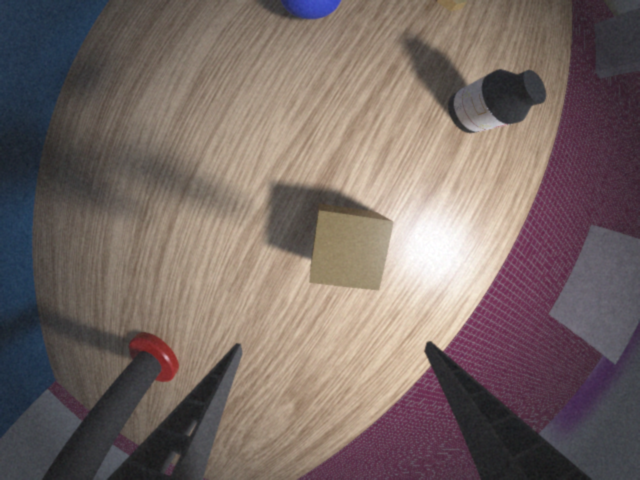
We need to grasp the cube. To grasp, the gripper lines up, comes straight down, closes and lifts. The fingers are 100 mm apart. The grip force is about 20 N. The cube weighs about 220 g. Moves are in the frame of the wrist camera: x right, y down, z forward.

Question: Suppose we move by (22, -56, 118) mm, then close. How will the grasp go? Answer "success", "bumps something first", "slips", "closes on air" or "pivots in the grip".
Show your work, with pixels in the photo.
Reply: Open fingertips: (298, 242) and (400, 243)
Their height above the table: 30 mm
Way in: clear.
The fingers overlap it by 33 mm from their tips.
Width at the pads: 64 mm
Once gripped, the pads press on it about 5° from head-on.
Weight: about 220 g
Center of mass: (346, 243), 1 mm horizontally from the middle of where it's gripped
The pads can hold that.
Answer: success
